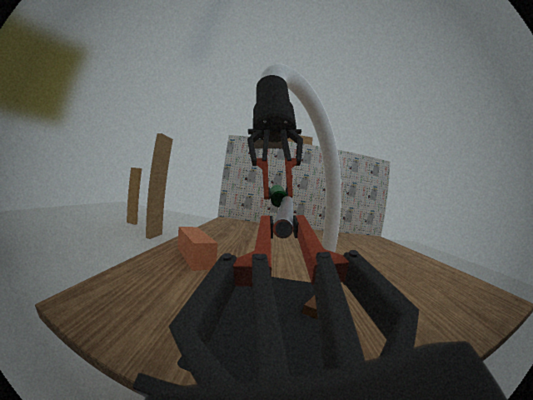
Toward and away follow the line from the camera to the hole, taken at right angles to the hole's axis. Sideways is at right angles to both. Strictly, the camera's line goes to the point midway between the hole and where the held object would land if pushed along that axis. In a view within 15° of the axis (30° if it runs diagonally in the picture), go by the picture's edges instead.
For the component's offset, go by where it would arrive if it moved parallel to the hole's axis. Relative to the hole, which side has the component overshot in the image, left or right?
Right
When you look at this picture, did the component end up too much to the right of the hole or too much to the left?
right
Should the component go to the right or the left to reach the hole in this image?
The left
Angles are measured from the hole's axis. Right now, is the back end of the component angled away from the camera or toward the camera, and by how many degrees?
Toward the camera, 11 degrees
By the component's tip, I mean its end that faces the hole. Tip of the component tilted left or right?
Right
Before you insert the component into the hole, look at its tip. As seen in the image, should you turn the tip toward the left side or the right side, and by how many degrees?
The left side, 5 degrees
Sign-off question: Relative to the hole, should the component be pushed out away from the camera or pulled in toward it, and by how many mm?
In toward the camera, 4 mm
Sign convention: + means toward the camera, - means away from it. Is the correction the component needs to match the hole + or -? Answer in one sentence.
The correction is +.
